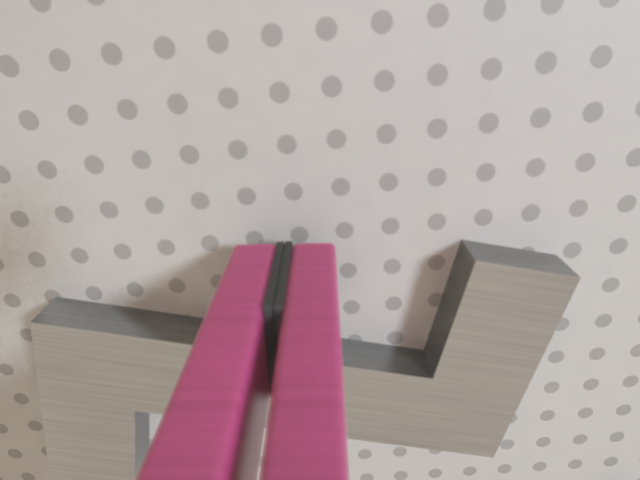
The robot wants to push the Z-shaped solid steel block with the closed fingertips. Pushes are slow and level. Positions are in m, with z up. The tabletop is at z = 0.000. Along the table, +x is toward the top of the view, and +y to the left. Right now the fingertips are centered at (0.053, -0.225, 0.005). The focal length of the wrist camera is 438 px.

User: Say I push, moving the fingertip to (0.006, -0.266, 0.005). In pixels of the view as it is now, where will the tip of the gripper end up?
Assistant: (431, 420)

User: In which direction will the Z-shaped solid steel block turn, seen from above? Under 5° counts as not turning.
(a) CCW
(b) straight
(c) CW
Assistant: c

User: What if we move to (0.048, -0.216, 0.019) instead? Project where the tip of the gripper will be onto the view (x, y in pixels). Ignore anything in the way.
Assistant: (244, 327)

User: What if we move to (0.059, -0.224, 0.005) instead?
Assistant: (281, 256)

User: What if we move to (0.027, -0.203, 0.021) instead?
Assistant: (194, 407)
